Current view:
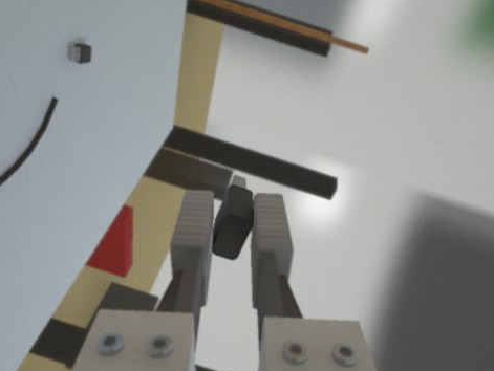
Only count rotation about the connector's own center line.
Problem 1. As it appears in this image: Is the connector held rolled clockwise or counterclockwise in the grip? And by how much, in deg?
19° clockwise
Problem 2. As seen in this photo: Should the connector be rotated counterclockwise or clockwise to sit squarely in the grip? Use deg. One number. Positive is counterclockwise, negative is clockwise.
19
